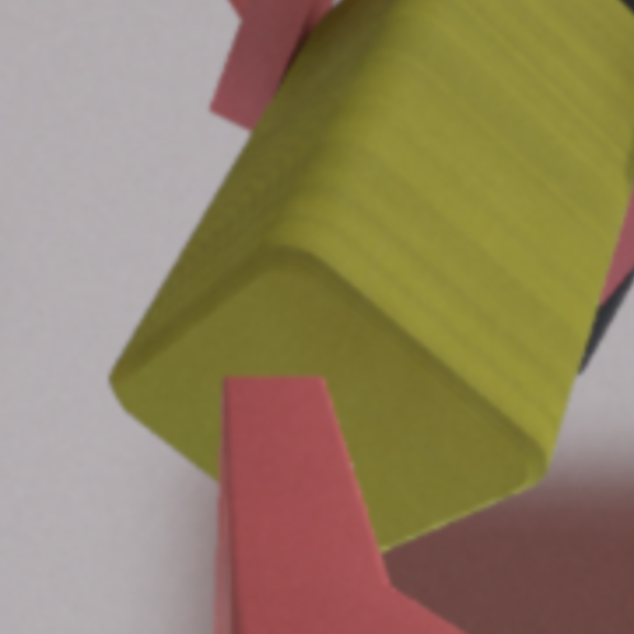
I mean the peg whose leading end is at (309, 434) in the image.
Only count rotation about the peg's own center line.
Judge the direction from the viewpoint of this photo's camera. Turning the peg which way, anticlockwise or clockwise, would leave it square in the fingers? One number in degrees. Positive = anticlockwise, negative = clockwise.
19

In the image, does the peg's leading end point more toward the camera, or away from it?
Toward
